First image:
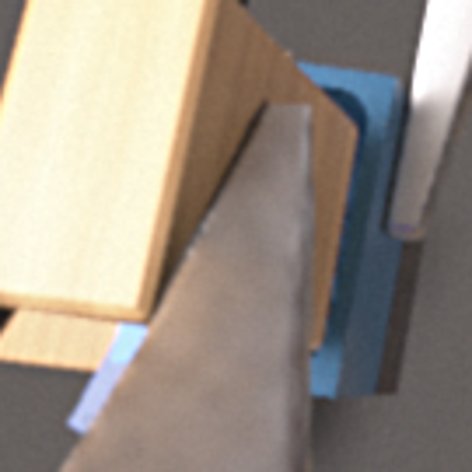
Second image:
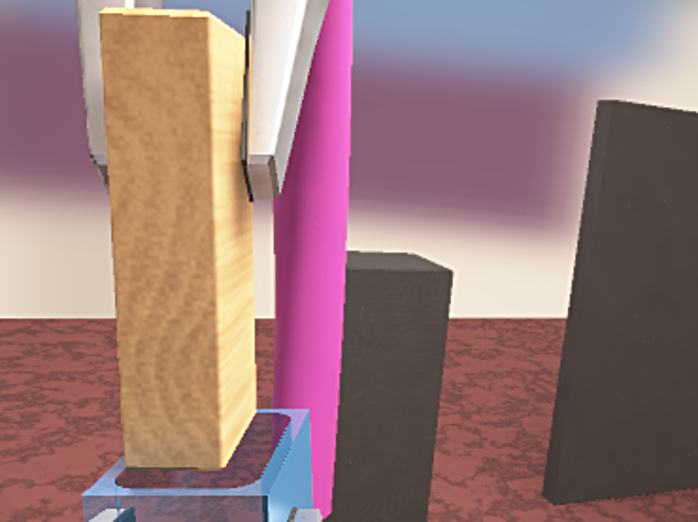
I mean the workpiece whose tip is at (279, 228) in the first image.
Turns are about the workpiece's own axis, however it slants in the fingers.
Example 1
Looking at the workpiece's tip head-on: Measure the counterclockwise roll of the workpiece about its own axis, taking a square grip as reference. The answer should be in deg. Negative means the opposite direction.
5
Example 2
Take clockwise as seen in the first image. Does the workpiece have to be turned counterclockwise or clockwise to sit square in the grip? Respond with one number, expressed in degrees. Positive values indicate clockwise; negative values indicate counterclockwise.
-5
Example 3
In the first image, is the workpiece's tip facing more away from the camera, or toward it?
away
